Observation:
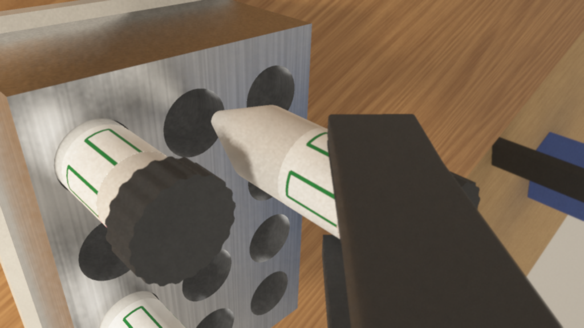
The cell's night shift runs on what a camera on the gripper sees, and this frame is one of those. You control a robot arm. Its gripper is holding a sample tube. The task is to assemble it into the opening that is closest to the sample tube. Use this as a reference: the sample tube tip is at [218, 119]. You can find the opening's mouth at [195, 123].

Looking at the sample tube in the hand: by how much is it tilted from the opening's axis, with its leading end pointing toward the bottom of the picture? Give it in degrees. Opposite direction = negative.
0
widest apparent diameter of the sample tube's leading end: 18 px
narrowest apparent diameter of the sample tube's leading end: 13 px
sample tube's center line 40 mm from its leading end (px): [311, 169]
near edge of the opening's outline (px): [169, 109]
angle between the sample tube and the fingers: 44°
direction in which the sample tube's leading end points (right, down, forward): [-0.70, -0.39, 0.60]
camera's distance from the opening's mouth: 16.2 cm
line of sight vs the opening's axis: 41°
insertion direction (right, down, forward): [-0.70, -0.39, 0.60]
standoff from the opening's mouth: 9 mm
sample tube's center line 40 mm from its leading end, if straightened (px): [311, 169]
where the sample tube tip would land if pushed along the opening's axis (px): [201, 110]
